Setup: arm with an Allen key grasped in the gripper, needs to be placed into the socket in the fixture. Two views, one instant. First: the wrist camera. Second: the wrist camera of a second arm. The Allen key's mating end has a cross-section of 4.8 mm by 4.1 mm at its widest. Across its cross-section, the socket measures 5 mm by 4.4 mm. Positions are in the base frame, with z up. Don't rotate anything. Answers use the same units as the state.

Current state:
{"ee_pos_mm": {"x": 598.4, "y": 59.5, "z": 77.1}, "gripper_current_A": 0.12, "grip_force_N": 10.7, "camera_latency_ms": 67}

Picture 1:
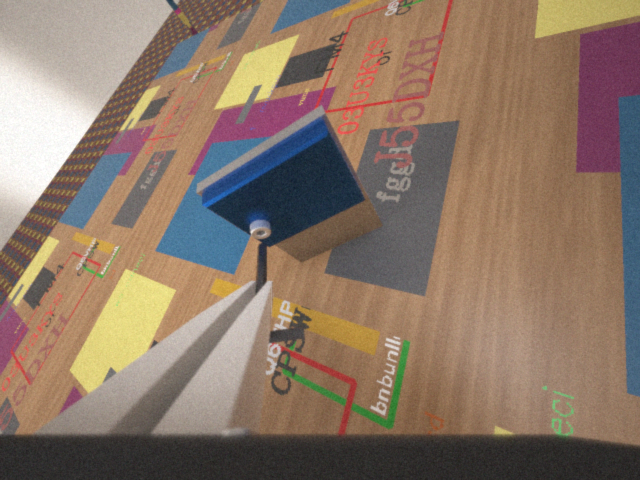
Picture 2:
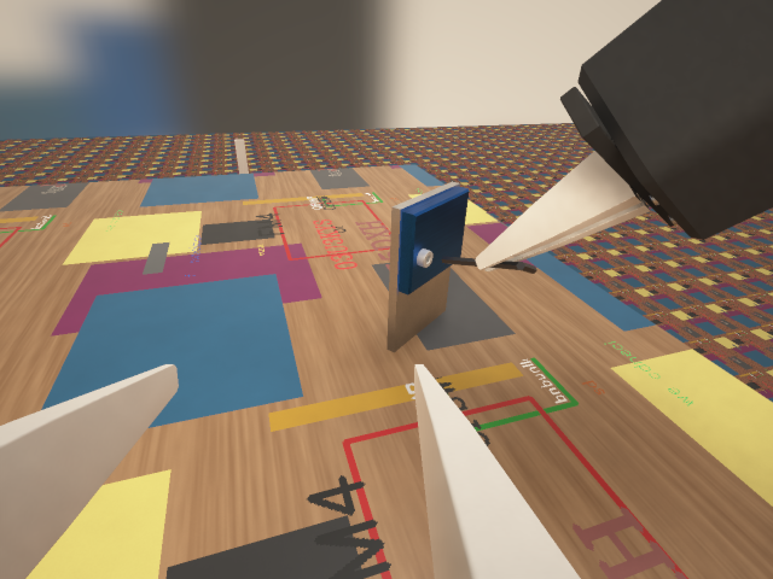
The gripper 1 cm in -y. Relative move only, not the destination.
{"x": 0.0, "y": -10.0, "z": 0.0}
